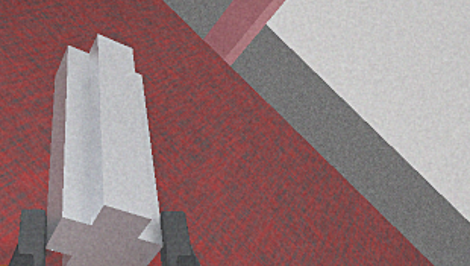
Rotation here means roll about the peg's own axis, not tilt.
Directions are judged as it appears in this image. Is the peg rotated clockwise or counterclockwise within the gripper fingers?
clockwise
